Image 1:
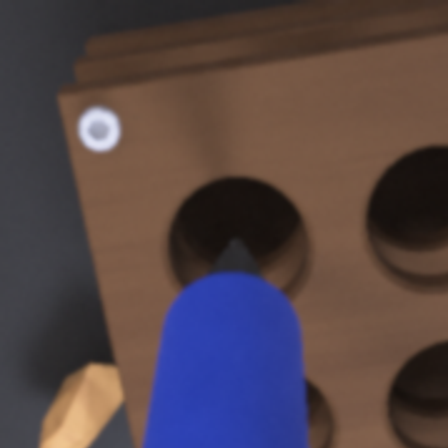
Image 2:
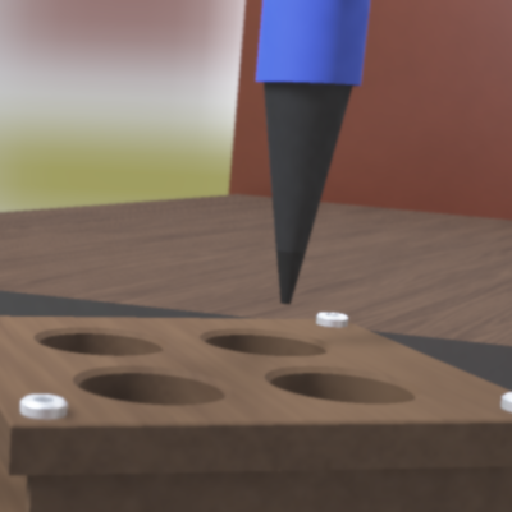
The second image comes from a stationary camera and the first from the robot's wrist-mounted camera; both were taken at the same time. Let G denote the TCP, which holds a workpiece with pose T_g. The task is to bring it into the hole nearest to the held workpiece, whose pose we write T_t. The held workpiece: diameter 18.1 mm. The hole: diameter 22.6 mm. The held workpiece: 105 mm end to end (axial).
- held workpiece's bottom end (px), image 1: (237, 244)
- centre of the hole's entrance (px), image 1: (238, 249)
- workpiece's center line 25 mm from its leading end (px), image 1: (234, 301)
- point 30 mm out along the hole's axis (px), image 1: (234, 316)
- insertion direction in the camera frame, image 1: [0.00, -0.52, 0.86]
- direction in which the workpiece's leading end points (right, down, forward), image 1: [0.00, -0.52, 0.86]
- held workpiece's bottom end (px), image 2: (285, 303)
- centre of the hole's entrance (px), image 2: (265, 341)
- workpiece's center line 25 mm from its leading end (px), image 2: (299, 167)
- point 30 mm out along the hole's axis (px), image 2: (281, 179)
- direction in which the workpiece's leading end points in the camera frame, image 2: [-0.05, 0.97, 0.24]
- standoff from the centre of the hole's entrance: 7.4 mm
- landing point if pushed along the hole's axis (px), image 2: (281, 342)
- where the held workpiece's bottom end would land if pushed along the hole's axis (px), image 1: (237, 230)
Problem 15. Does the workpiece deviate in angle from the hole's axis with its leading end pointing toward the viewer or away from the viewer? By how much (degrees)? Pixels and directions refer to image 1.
0°
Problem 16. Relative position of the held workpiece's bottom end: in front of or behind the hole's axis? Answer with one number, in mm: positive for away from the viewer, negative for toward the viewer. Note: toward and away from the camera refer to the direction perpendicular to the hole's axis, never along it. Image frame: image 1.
-3.0
